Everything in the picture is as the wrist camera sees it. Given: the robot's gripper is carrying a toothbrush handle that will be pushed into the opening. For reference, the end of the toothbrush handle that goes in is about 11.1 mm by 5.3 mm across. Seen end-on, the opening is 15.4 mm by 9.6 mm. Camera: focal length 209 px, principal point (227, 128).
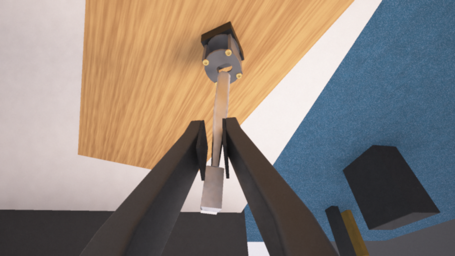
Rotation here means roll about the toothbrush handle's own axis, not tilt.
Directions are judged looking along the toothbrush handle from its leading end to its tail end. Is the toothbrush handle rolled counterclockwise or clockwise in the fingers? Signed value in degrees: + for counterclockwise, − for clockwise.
14
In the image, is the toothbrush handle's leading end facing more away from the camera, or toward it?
Away
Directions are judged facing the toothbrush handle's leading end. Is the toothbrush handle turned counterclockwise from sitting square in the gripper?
Yes
